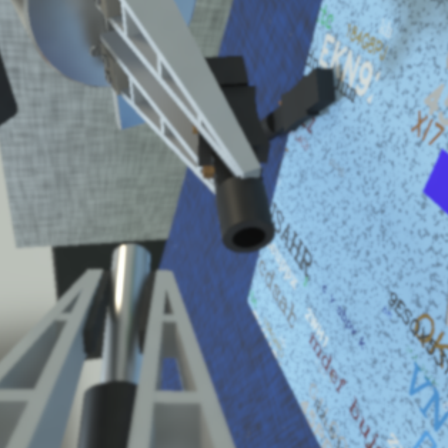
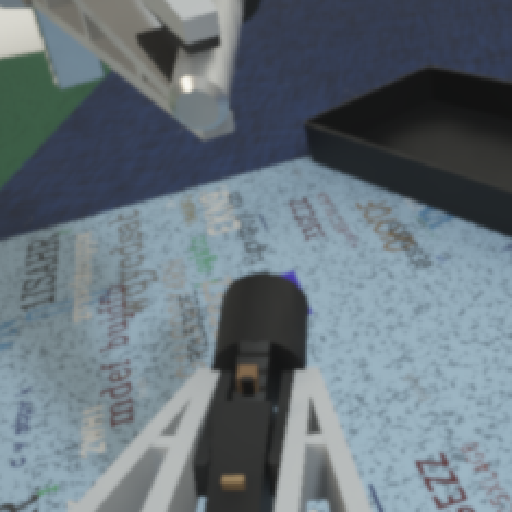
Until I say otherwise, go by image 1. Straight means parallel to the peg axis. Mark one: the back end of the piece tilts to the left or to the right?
left

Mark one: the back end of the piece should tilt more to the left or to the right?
right

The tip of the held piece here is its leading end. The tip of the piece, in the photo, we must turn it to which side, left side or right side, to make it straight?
left

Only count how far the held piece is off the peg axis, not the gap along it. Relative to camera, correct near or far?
Near

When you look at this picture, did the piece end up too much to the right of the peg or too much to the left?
right
